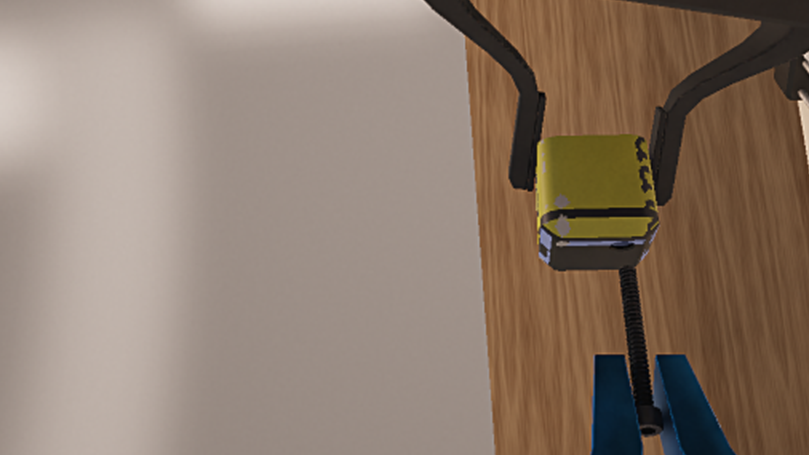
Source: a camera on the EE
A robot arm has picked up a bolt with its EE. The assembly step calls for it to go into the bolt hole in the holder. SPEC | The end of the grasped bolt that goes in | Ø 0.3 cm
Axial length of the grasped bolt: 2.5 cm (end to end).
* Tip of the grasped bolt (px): (627, 269)
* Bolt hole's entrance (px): (622, 246)
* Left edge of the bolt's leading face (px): (618, 270)
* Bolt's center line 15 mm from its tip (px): (638, 359)
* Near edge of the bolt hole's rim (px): (621, 242)
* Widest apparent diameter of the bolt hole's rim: 24 px
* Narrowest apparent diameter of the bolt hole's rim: 8 px
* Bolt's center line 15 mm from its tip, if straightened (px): (639, 367)
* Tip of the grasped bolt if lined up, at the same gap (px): (625, 270)
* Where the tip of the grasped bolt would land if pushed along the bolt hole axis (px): (624, 245)
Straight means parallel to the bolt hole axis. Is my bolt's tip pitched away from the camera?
Yes.
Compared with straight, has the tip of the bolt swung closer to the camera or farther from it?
farther
